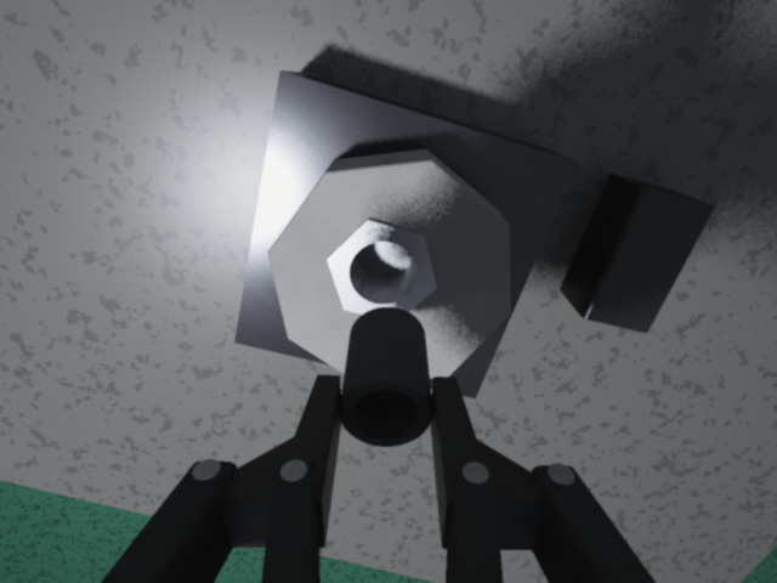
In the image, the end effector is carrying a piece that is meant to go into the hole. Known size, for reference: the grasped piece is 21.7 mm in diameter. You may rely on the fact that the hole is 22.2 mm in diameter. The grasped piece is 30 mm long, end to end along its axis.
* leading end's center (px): (387, 338)
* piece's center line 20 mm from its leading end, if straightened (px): (387, 379)
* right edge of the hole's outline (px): (416, 274)
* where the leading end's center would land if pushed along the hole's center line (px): (388, 299)

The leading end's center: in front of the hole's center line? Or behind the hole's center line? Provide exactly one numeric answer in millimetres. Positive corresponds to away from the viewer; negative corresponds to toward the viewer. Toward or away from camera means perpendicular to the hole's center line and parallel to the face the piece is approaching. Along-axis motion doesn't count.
+9.1

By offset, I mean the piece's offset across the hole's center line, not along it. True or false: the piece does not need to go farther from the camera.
True
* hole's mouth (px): (382, 274)

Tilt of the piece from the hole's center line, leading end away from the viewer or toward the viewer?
toward

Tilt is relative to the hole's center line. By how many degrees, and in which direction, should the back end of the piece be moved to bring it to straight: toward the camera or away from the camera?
5.7°, toward the camera
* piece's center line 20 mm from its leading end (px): (386, 386)
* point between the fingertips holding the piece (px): (386, 399)
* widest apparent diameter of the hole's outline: 68 px
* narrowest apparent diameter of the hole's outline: 62 px
